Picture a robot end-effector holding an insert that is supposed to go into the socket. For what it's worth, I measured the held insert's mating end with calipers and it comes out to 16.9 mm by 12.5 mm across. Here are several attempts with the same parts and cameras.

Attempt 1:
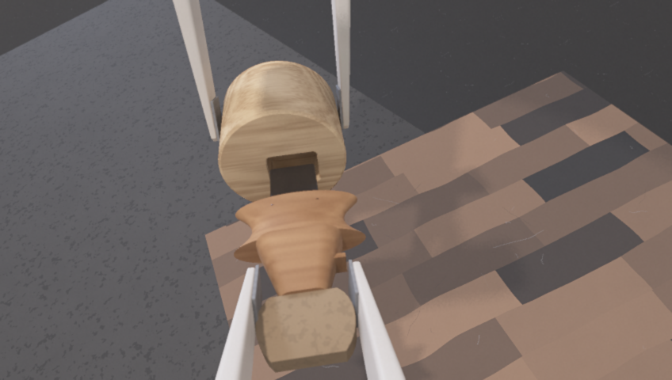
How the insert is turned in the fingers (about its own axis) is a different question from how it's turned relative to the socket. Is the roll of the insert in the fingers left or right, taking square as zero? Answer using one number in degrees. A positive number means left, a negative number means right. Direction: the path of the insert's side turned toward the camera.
6

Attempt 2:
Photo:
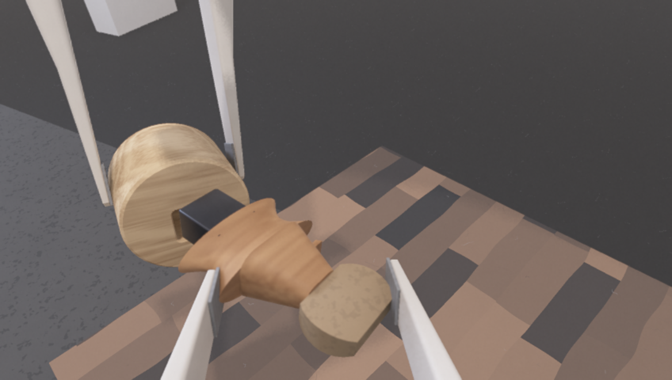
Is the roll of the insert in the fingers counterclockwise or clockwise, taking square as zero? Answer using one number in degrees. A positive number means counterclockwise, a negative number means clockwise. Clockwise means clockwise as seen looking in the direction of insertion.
-9

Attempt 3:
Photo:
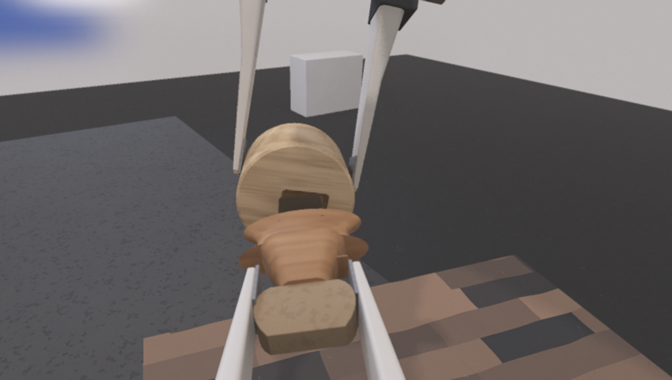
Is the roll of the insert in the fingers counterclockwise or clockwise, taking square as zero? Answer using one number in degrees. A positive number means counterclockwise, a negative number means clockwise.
4

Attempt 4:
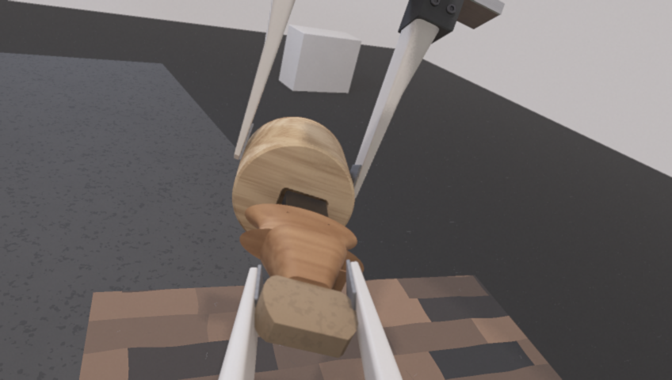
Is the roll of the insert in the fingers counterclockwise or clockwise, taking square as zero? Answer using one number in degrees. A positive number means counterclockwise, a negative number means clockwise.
-22

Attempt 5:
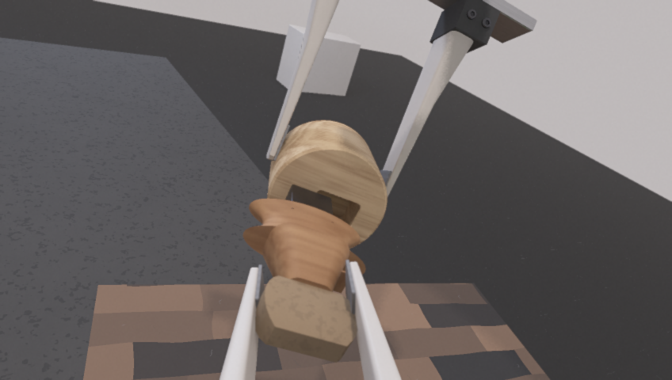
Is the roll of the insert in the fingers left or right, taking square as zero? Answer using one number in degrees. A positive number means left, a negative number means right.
-24

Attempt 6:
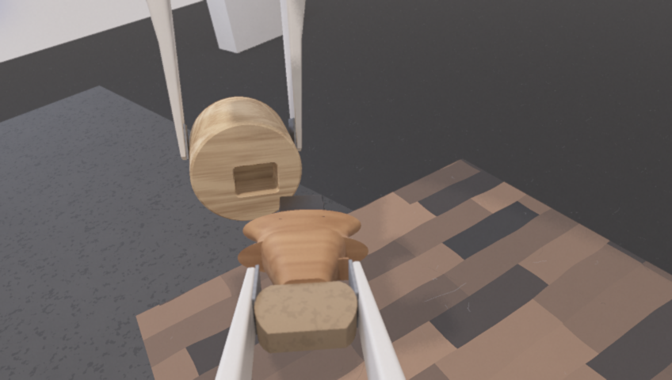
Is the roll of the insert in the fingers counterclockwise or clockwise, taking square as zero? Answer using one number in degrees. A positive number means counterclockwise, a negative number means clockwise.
0

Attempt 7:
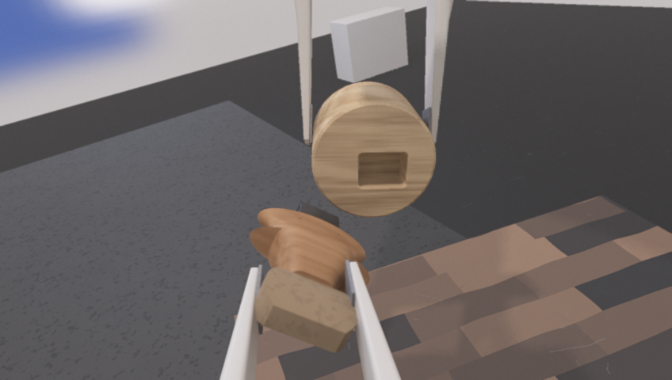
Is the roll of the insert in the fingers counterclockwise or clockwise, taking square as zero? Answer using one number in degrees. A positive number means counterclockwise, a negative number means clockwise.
-26

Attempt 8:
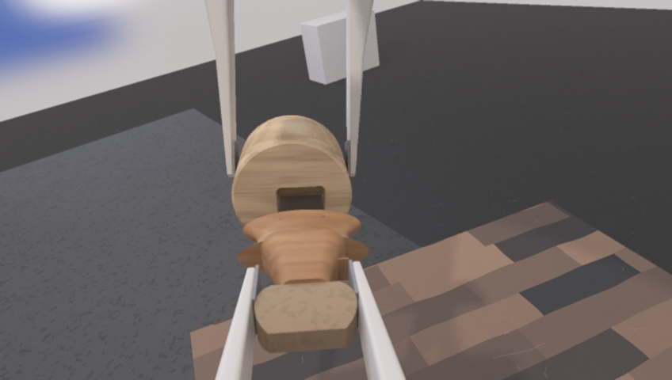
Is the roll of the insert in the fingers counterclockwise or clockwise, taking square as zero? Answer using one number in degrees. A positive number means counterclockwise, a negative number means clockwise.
0
